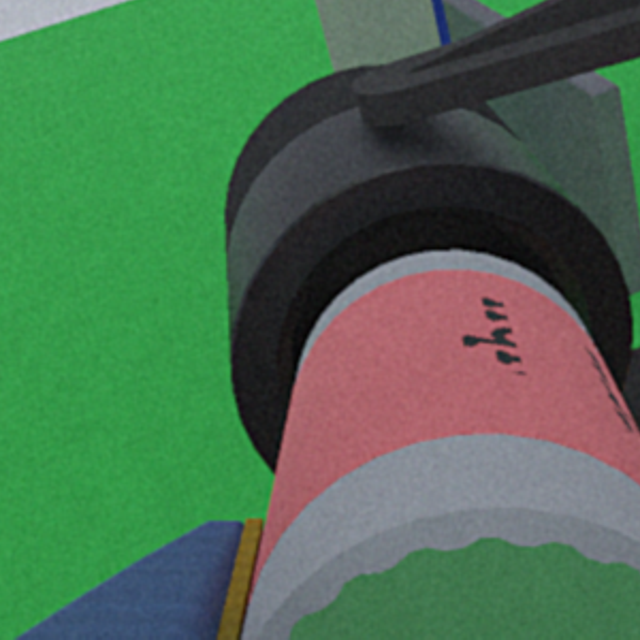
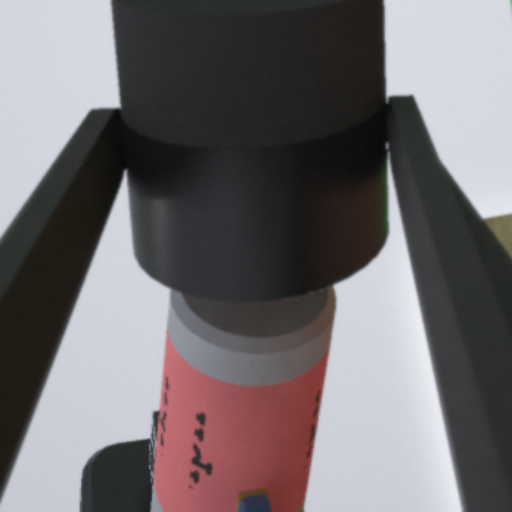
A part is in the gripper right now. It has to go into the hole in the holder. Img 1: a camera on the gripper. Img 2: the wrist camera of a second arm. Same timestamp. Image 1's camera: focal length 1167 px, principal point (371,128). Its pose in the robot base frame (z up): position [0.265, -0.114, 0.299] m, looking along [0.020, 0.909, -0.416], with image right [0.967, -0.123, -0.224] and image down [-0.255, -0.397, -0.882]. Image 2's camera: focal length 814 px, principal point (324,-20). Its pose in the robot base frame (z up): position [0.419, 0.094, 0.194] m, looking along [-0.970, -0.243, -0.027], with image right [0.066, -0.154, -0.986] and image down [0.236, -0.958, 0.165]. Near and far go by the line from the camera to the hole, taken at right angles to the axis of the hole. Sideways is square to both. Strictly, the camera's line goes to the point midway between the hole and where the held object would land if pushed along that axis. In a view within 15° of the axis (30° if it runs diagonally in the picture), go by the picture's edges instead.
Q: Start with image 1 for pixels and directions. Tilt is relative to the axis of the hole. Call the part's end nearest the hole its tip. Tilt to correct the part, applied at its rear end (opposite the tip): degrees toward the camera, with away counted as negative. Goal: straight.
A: -9.7°
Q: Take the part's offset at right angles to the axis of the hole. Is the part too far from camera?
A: No
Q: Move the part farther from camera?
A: Yes
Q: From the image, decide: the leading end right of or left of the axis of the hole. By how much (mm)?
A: Left, 0.3 mm
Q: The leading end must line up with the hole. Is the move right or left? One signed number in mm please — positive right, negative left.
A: 0.3
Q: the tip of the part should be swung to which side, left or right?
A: left
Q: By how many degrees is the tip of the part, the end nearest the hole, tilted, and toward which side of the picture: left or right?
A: 5.4° to the right
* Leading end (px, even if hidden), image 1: (448,393)
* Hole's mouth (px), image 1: (436,356)
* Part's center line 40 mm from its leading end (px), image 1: (472,580)
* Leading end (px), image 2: (255,284)
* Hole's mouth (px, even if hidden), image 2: (262,229)
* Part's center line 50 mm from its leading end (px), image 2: (232,468)
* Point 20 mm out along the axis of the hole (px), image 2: (267,316)
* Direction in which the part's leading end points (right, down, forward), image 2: [0.13, -0.95, -0.30]
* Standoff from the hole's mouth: 12.6 mm
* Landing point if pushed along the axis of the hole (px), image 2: (252,228)
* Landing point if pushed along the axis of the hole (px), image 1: (428,343)
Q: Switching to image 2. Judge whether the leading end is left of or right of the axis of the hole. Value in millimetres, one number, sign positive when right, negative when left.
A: -2.1
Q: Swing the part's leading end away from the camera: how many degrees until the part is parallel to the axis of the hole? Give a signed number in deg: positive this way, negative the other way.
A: 6.9
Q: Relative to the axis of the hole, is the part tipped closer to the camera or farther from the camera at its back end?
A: Farther
